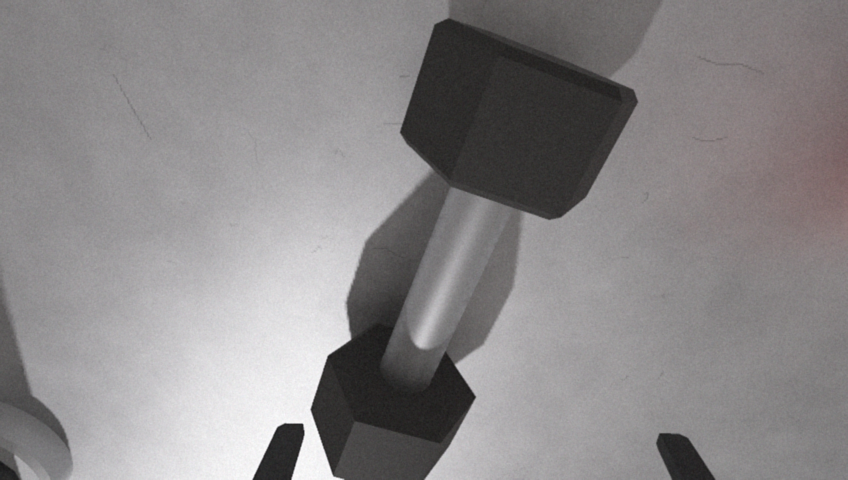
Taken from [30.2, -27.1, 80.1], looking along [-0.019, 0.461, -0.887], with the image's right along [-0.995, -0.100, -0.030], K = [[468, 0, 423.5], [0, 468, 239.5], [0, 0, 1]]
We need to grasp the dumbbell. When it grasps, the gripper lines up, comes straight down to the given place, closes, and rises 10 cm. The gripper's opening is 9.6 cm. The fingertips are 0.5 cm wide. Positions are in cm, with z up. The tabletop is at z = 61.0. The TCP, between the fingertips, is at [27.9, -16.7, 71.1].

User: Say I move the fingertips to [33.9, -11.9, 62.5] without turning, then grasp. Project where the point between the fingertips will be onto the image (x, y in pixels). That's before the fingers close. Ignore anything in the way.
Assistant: [326, 343]

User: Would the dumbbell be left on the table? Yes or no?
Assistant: Yes

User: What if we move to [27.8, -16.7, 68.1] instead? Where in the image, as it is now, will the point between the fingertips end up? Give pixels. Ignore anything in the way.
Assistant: [477, 358]

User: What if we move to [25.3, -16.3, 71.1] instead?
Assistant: [572, 452]

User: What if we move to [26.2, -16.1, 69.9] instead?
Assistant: [528, 419]

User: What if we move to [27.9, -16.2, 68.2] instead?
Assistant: [470, 370]

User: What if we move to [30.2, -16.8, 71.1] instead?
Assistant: [397, 422]

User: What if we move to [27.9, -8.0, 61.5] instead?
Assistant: [441, 397]

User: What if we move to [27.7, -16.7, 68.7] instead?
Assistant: [479, 370]

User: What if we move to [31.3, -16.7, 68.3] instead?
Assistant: [371, 350]
